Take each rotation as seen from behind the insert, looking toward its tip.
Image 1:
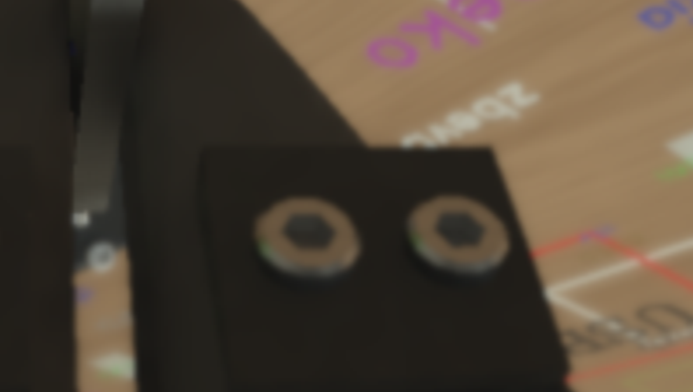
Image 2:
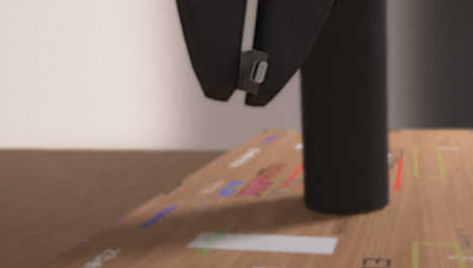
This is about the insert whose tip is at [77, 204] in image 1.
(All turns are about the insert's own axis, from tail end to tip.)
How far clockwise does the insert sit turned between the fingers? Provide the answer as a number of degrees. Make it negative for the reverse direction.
-6
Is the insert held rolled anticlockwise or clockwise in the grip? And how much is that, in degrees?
6 degrees anticlockwise
